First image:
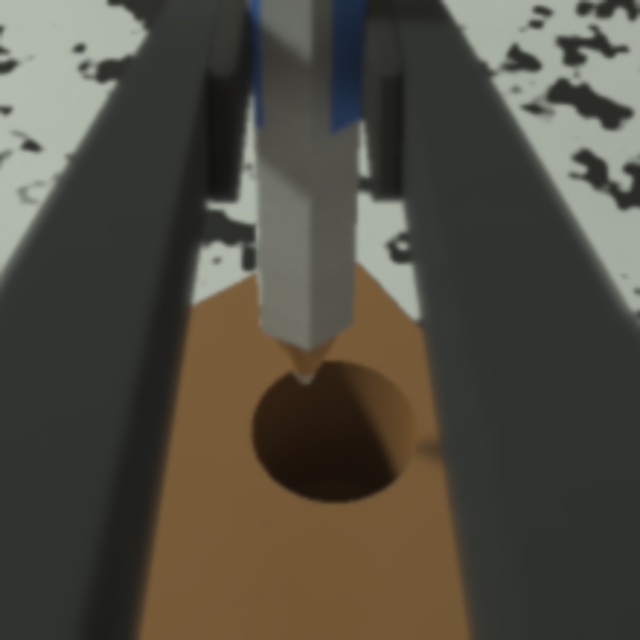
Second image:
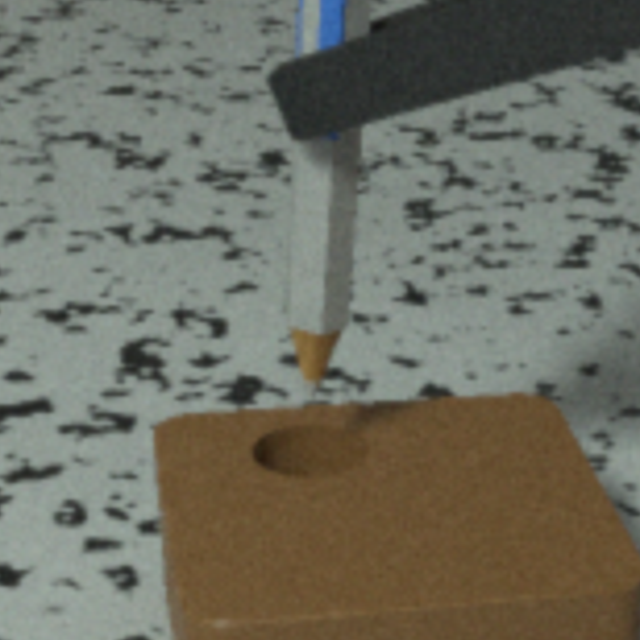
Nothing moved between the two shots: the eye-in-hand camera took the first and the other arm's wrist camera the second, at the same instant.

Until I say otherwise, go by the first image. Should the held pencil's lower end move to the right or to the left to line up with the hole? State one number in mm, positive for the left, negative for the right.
-3.1
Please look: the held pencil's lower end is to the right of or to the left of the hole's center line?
left
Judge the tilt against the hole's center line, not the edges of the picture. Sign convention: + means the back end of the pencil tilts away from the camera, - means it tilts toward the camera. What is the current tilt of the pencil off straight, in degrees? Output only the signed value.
-5
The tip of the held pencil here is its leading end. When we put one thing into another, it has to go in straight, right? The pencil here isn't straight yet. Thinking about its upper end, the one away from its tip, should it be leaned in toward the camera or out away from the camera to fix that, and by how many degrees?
Out away from the camera, 5 degrees.
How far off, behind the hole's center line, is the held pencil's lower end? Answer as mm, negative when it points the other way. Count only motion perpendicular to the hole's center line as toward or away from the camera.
-2.2
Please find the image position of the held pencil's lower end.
(305, 380)
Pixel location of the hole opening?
(334, 428)
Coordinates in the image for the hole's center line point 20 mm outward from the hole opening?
(337, 302)
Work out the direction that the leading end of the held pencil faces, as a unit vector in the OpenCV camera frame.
[-0.01, 0.75, 0.66]
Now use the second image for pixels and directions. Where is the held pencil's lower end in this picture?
(311, 396)
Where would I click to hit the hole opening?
(310, 450)
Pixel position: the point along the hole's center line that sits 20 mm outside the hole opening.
(306, 328)
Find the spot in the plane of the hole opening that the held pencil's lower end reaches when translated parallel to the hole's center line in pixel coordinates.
(313, 462)
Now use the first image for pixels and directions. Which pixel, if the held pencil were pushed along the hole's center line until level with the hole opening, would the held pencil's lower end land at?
(304, 446)
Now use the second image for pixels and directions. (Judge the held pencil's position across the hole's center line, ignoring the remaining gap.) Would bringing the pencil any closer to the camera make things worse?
Yes
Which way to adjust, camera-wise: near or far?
Far.
